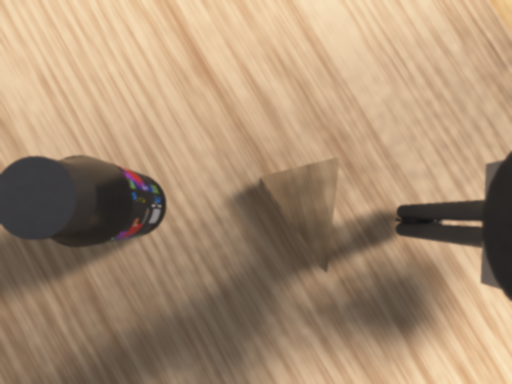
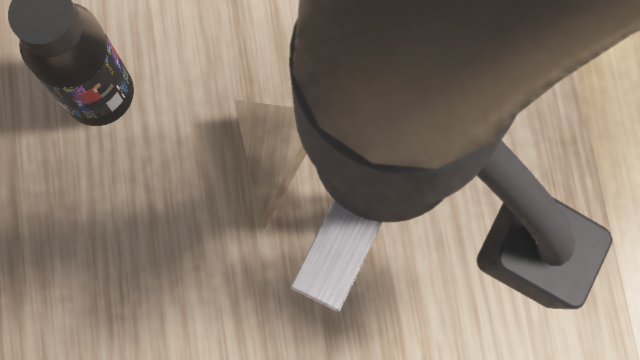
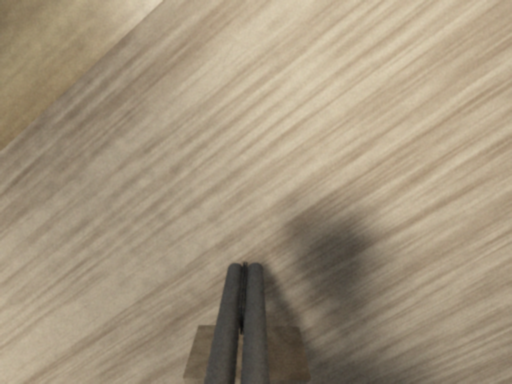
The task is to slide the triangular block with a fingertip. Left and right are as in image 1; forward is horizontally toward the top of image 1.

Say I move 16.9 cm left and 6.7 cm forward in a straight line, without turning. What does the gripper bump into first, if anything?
The triangular block
